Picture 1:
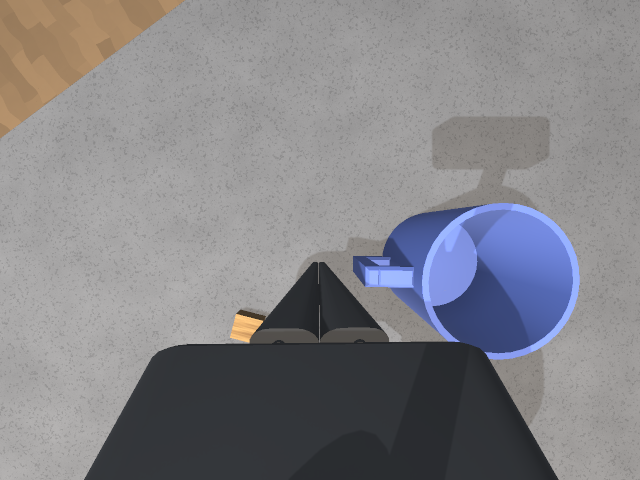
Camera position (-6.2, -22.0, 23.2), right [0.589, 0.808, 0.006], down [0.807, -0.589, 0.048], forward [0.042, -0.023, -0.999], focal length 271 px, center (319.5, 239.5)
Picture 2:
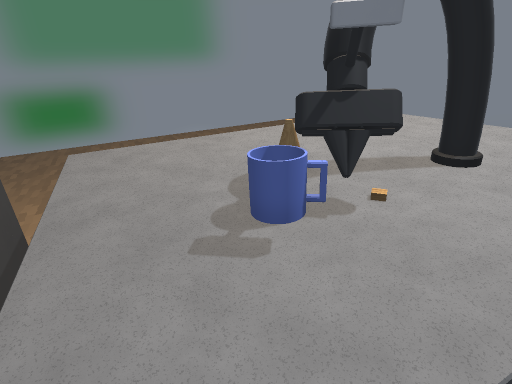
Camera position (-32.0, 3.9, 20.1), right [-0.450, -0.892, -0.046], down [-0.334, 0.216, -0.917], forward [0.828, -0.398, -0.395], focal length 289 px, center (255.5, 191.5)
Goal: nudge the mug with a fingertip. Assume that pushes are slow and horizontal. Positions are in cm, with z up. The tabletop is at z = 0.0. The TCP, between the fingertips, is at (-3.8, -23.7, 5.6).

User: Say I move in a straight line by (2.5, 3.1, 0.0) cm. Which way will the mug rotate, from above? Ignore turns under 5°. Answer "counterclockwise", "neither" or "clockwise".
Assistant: neither
